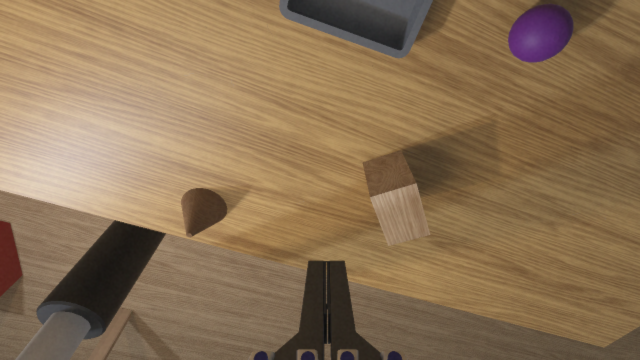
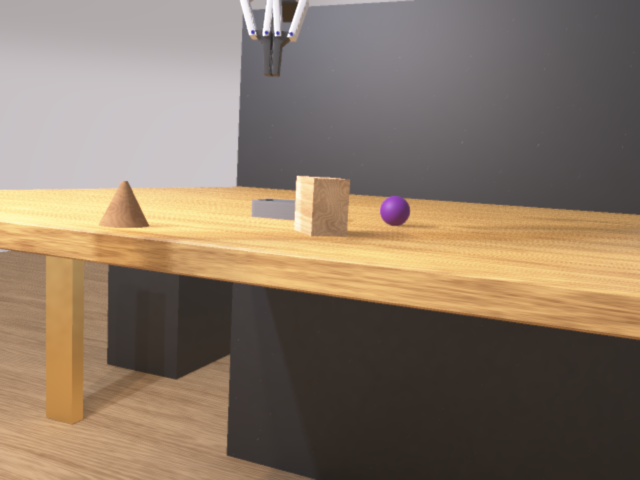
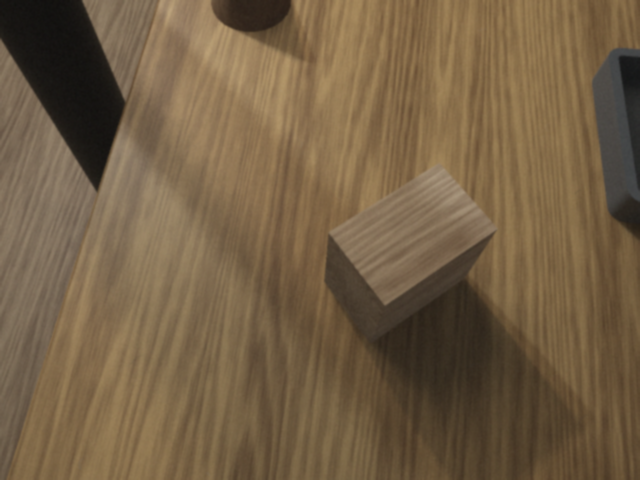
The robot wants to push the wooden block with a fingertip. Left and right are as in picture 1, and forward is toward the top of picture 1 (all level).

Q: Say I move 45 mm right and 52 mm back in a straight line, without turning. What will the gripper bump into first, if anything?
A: Nothing
